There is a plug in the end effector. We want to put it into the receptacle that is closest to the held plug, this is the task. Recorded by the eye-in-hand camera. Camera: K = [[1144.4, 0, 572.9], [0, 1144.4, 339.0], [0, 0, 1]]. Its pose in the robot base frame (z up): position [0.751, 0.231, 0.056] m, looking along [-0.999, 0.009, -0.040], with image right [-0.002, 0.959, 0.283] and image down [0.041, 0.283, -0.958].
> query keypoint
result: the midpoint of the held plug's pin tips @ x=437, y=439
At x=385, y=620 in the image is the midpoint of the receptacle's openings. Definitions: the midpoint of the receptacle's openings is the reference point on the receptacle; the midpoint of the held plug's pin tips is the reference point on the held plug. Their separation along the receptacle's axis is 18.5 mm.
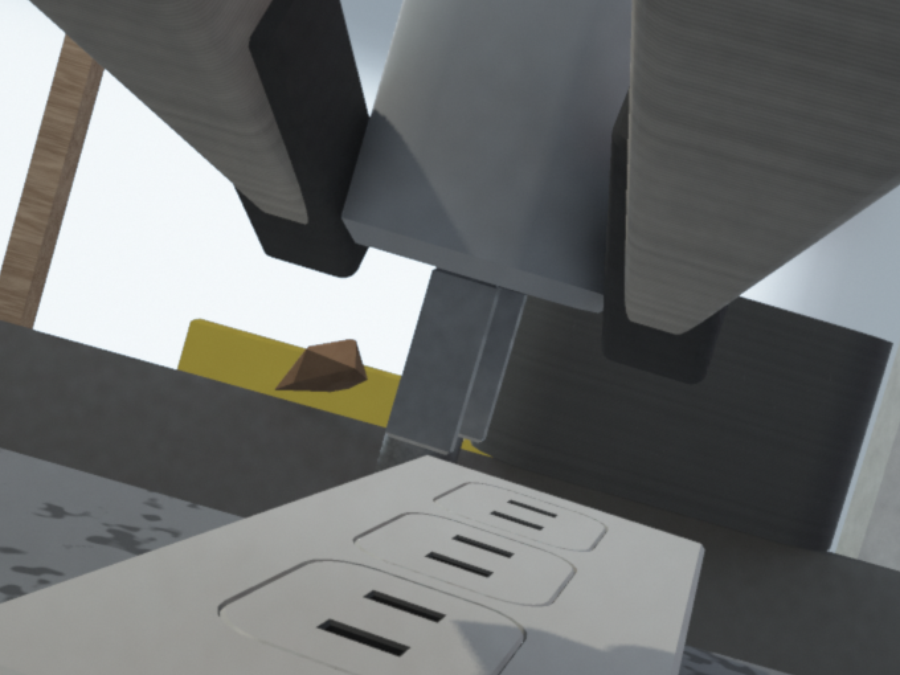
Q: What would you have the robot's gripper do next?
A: It's lined up and straight, so push it straight in.
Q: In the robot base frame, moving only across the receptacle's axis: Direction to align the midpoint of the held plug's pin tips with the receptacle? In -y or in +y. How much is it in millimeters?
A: 0 mm
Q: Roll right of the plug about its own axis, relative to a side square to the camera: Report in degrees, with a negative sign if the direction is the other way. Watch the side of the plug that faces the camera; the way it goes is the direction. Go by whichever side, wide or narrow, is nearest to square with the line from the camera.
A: -13.5
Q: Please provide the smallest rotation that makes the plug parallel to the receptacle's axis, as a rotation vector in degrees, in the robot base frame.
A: [0, 0, 0]
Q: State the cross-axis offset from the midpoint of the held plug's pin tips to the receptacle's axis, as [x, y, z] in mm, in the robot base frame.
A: [0.0, 0.1, 0.0]
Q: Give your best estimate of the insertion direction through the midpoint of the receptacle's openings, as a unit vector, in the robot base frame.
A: [0.00, 0.00, -1.00]
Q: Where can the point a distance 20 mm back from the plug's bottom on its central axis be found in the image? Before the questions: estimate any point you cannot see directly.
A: x=494, y=240
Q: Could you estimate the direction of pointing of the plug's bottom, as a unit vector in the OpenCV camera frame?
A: [-0.28, 0.96, 0.04]
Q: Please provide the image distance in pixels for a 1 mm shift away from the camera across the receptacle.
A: 3.3
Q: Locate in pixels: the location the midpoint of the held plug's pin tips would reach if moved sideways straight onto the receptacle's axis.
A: x=438, y=439
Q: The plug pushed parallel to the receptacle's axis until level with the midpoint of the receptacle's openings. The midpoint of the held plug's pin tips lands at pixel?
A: x=384, y=620
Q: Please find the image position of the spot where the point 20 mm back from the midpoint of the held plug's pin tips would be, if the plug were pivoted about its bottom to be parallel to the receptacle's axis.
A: x=494, y=240
